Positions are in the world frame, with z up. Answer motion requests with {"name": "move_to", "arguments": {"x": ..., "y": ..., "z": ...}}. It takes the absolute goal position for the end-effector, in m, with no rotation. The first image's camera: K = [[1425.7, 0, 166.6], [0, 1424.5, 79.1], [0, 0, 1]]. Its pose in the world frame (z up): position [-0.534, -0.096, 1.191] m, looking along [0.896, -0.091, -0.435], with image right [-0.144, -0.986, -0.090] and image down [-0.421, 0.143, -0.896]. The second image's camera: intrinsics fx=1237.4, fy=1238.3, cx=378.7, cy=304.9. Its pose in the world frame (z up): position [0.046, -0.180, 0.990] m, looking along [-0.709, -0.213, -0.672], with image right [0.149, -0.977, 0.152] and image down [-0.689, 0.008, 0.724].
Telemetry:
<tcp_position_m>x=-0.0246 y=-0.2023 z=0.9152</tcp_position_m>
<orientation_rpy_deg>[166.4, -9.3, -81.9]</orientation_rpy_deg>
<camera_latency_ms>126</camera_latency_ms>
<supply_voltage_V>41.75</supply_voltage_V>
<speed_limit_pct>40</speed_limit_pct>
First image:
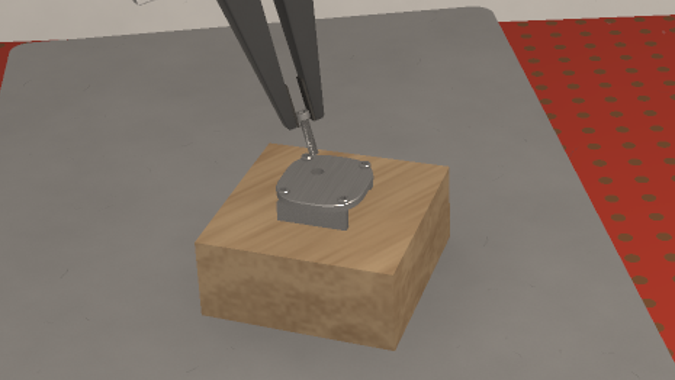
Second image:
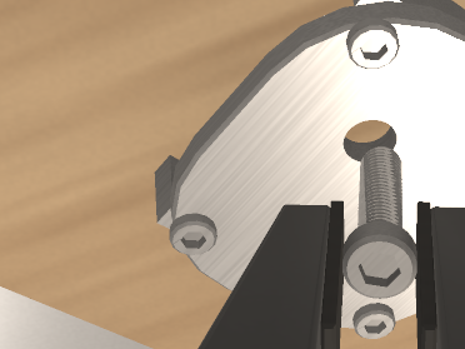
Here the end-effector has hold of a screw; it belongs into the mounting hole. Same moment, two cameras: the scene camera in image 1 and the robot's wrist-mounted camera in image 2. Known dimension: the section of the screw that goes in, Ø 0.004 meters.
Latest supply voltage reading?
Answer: 41.75 V
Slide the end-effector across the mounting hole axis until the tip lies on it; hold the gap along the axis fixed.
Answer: {"name": "move_to", "arguments": {"x": -0.0274, "y": -0.2027, "z": 0.9152}}
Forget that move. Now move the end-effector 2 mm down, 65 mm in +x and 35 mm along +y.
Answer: {"name": "move_to", "arguments": {"x": 0.0404, "y": -0.1673, "z": 0.9132}}
